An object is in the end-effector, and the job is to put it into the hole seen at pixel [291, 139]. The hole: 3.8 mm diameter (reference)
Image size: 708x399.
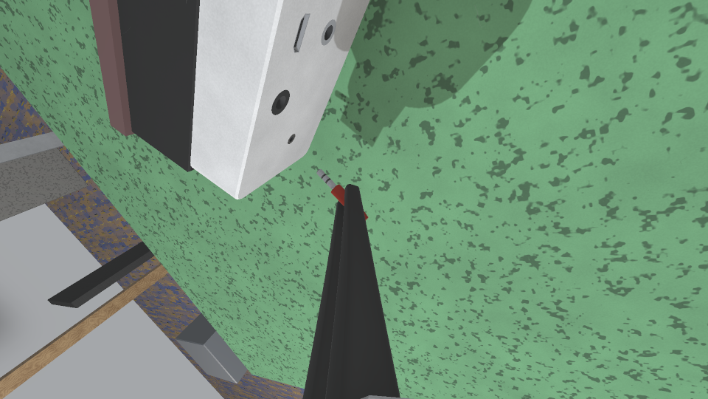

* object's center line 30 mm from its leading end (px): (355, 209)
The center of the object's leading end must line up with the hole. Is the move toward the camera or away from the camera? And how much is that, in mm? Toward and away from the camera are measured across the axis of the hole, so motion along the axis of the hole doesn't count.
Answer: away, 14 mm
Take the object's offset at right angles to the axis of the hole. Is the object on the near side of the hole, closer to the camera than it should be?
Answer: Yes
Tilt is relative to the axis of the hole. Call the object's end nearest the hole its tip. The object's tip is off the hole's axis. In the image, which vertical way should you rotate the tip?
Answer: Down
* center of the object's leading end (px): (318, 170)
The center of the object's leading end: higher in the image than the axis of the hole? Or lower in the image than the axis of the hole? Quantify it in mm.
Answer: lower, 6 mm
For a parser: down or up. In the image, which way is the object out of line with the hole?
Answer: down
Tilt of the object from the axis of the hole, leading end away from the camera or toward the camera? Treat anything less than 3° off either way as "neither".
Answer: away
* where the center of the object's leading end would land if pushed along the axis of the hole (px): (278, 142)
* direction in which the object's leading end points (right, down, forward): [-0.68, -0.71, 0.18]
